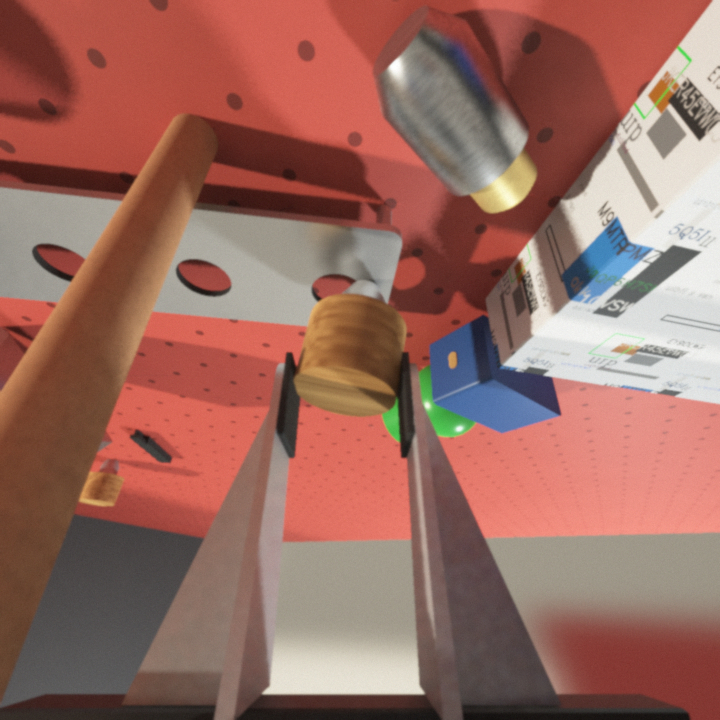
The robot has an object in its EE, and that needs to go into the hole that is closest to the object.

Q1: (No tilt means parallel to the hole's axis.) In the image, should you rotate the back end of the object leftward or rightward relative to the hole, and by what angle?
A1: Rightward, 7°
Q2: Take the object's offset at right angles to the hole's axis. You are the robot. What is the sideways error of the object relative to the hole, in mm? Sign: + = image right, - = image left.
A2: +9.6 mm
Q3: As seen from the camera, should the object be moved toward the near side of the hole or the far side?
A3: far
